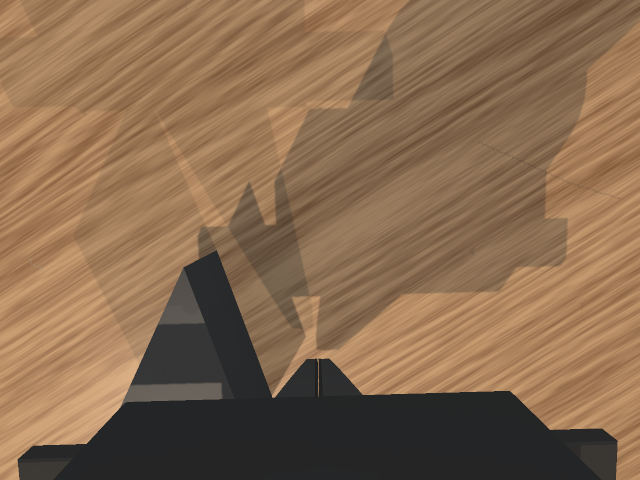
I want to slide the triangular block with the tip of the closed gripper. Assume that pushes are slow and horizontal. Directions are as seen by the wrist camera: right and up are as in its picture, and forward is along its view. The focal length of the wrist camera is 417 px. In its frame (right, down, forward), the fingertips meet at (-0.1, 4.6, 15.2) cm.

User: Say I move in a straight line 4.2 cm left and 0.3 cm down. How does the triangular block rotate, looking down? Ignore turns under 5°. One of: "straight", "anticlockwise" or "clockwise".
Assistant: clockwise

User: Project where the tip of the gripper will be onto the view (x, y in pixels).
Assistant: (201, 374)

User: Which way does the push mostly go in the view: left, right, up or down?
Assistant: left

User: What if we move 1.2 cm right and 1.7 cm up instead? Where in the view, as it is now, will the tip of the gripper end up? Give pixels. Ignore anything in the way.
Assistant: (350, 320)
